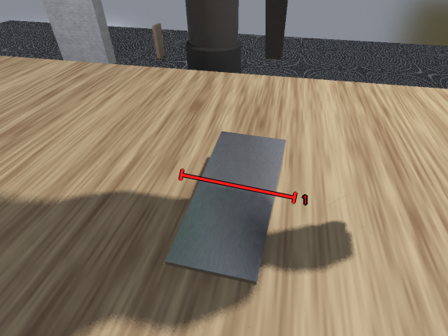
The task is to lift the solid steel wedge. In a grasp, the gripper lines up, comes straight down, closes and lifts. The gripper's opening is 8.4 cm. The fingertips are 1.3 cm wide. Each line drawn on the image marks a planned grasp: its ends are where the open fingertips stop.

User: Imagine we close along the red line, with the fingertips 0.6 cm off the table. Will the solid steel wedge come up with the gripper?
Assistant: Yes.
